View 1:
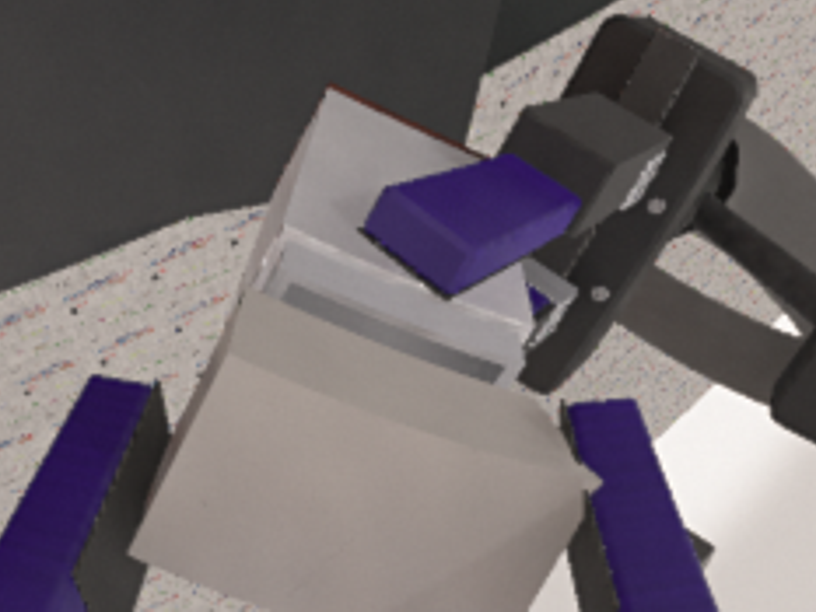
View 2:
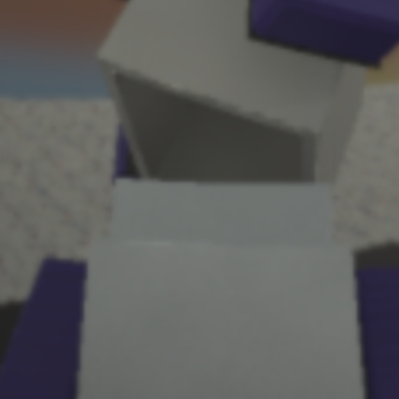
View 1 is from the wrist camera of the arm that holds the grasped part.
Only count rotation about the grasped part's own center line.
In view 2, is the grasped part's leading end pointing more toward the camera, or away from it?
Toward
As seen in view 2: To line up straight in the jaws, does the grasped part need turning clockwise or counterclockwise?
Clockwise
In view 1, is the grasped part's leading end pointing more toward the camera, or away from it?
Away
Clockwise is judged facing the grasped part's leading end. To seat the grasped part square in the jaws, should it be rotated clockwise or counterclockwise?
Clockwise
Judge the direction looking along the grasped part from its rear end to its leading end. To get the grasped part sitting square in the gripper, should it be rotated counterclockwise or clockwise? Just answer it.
Counterclockwise
